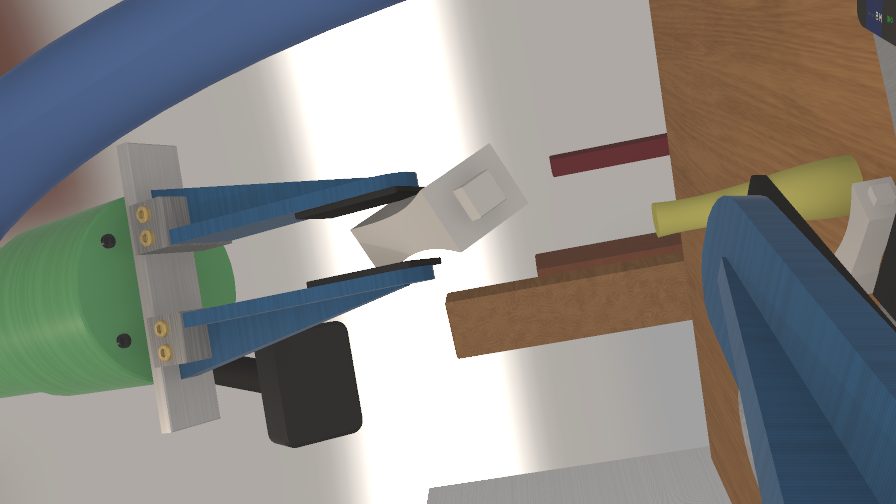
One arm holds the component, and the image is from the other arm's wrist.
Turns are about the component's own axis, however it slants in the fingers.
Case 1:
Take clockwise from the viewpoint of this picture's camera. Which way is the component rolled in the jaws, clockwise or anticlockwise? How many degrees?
25° anticlockwise
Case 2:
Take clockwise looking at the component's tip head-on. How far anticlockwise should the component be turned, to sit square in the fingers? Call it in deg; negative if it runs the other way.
-25
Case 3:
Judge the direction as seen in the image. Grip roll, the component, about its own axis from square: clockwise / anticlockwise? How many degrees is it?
25° anticlockwise
